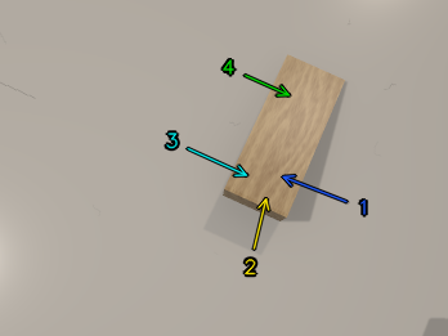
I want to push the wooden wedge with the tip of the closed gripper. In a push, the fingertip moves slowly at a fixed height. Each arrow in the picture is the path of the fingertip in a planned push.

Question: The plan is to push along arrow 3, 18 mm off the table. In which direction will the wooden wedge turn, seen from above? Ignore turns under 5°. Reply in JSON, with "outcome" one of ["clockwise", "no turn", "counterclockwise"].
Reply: {"outcome": "counterclockwise"}

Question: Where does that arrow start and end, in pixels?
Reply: From [187, 148] to [246, 175]
